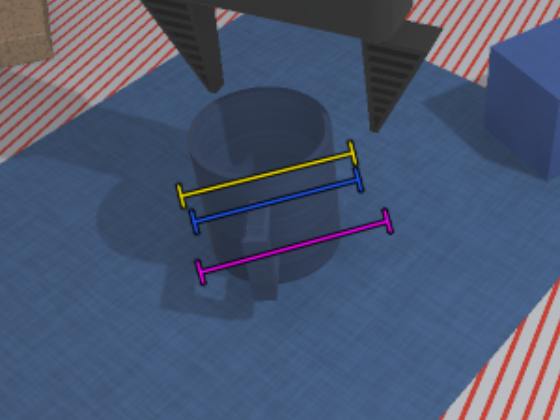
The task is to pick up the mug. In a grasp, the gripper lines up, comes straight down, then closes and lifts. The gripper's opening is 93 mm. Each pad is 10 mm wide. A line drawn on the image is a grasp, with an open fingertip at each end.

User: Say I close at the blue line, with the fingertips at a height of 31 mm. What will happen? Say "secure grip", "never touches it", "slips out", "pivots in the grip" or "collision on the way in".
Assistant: secure grip
